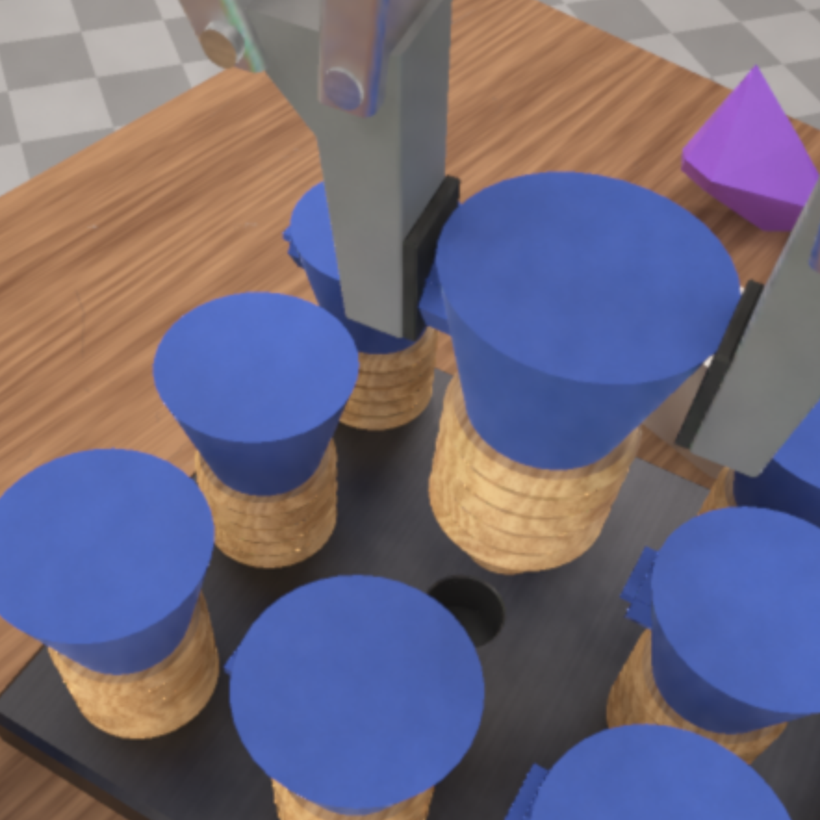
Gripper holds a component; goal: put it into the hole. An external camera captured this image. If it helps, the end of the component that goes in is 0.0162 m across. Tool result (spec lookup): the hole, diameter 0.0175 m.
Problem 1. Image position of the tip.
[504, 537]
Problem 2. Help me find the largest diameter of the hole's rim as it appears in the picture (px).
81
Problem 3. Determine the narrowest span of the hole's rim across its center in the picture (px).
69
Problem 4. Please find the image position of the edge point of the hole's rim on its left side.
[424, 600]
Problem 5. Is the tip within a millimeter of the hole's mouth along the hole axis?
No
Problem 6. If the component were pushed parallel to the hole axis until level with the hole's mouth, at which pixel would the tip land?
[477, 637]
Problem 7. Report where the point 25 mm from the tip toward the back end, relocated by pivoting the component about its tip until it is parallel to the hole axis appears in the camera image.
[527, 449]
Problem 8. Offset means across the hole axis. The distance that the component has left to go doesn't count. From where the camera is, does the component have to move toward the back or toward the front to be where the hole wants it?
back
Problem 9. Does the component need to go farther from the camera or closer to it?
Farther from the camera, by 5.5 mm.
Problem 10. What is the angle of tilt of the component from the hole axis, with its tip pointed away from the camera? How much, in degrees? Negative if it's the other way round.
0
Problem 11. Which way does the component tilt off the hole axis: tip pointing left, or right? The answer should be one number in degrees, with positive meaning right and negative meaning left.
-1
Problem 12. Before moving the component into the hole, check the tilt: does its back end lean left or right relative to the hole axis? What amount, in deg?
1° right
